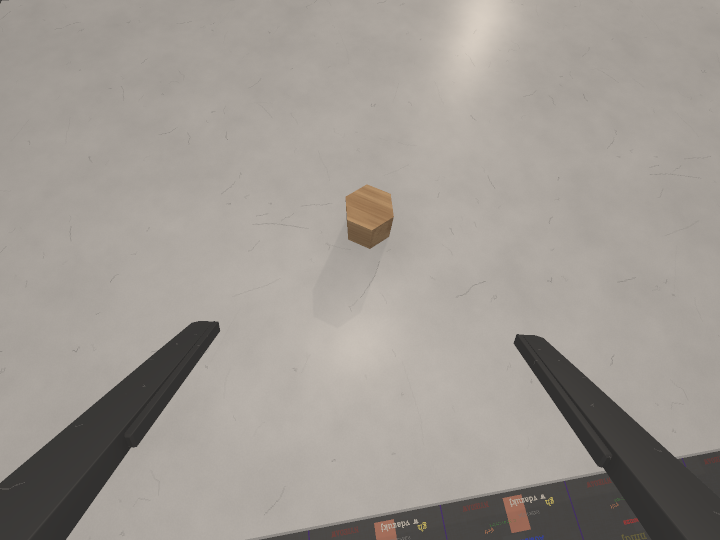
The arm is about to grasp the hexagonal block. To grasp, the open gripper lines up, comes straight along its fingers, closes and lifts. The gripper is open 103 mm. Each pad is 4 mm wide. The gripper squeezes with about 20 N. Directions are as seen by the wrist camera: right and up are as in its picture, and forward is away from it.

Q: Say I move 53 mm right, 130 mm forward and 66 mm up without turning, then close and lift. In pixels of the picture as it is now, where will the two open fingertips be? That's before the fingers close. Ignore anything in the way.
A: (365, 210) and (498, 215)

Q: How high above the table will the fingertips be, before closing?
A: 19 mm

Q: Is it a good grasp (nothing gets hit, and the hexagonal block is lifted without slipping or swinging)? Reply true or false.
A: false

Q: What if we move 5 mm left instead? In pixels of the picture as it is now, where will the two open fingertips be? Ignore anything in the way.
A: (206, 325) and (500, 338)

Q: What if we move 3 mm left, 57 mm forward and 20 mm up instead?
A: (263, 269) and (455, 277)

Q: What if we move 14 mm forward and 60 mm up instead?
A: (236, 168) and (496, 179)

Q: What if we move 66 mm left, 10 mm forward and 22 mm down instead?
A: (60, 377) and (328, 388)

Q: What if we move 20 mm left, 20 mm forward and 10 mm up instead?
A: (192, 292) and (440, 303)

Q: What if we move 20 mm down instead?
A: (220, 383) and (514, 395)

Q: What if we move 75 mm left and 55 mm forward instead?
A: (124, 306) and (319, 315)

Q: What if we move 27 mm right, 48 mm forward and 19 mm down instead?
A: (317, 346) and (519, 355)
